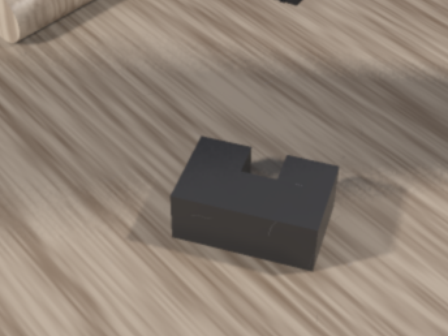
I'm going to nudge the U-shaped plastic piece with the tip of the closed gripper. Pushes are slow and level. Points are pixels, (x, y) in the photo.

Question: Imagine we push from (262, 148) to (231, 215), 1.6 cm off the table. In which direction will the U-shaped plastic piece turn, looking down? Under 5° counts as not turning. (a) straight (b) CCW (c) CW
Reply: b
